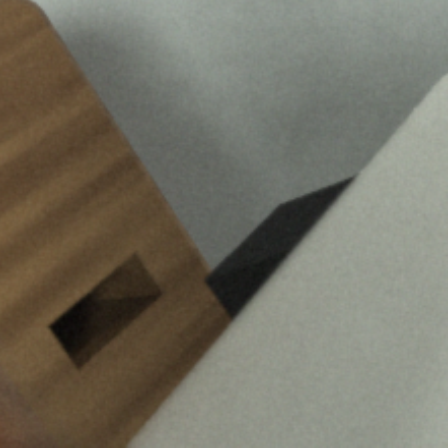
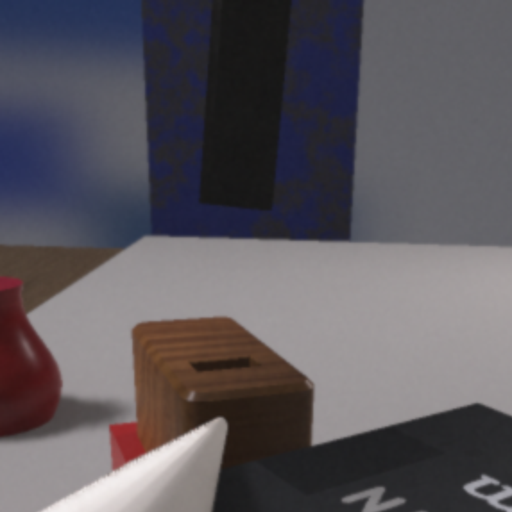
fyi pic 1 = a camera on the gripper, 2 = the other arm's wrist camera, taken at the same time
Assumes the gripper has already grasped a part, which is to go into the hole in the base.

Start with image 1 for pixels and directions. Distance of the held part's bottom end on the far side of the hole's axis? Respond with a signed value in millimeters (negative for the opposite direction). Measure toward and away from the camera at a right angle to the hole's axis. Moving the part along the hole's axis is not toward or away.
2
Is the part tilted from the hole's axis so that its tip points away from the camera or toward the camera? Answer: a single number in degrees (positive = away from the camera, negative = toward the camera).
-3
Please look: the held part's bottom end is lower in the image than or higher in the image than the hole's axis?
Higher
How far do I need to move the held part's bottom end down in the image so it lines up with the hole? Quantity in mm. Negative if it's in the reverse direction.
5
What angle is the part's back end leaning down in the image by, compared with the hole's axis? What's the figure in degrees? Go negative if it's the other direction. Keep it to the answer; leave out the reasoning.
-8
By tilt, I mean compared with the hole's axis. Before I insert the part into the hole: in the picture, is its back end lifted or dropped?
Lifted
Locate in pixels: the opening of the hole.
[109, 309]
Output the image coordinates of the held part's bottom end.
[258, 263]
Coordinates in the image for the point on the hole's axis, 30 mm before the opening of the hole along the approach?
[205, 302]
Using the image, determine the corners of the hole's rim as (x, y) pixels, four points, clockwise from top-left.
[49, 326], [136, 253], [164, 294], [79, 370]
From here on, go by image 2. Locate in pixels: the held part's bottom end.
[235, 207]
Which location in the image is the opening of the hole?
[224, 363]
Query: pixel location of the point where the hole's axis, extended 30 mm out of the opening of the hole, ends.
[224, 255]
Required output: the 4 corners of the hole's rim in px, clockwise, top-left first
[189, 361], [249, 356], [260, 365], [197, 371]
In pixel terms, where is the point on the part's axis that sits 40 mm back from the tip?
[248, 40]
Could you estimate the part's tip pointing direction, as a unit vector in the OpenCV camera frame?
[-0.10, 0.96, 0.27]
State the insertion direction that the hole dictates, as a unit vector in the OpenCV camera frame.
[-0.02, 0.92, 0.38]
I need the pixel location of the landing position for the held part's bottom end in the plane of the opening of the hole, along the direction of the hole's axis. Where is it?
[235, 359]
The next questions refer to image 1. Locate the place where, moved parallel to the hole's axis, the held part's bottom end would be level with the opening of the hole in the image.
[119, 278]
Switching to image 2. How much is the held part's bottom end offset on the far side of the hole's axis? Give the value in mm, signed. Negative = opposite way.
4
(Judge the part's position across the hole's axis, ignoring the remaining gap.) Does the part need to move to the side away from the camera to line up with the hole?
No
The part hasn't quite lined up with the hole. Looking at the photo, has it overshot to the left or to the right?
It has overshot to the right.
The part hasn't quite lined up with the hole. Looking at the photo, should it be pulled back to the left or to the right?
It should be pulled back to the left.
